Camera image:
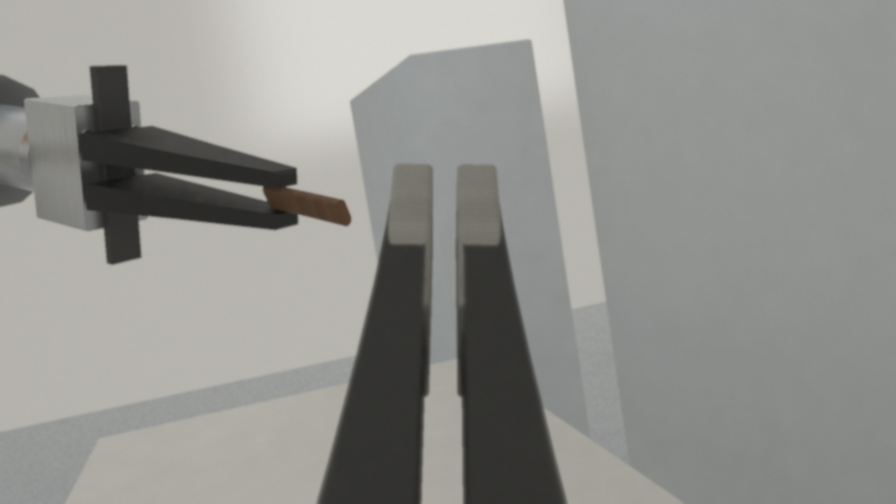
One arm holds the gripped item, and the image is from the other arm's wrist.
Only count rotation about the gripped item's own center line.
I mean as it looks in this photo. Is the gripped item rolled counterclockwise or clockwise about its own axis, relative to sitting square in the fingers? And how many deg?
Counterclockwise, 25°
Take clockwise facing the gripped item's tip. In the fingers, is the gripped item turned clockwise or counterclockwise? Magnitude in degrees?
Counterclockwise, 25°
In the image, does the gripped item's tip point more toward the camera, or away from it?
Toward
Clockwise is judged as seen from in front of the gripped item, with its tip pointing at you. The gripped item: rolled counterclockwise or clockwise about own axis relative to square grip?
Counterclockwise
